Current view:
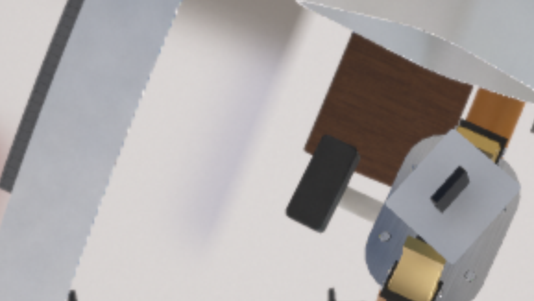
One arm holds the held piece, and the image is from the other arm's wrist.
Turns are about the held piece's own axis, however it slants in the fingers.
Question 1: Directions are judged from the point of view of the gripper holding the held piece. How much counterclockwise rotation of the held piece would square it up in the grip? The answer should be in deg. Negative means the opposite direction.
-18
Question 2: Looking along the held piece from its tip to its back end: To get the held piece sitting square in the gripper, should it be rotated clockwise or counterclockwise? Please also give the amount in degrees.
counterclockwise, 18°
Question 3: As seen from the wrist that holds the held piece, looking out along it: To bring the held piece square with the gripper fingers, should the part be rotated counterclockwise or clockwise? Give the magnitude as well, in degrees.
clockwise, 18°
